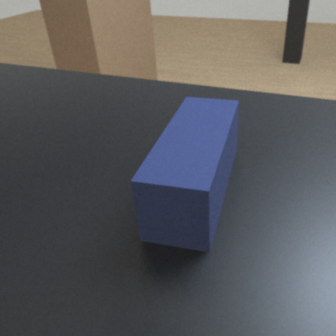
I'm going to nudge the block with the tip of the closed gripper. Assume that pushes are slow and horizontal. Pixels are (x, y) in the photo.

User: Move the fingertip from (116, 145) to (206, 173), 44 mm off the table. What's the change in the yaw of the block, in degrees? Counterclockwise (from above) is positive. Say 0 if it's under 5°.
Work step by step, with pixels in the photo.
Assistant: In the photo, it goes mostly right.
The center of mass is at (196, 161). Projected to the push's height, it's at (195, 141).
The push's line passes below the center of mass.
Pushing right, below the center of mass, turns it counterclockwise.
Answer: 38
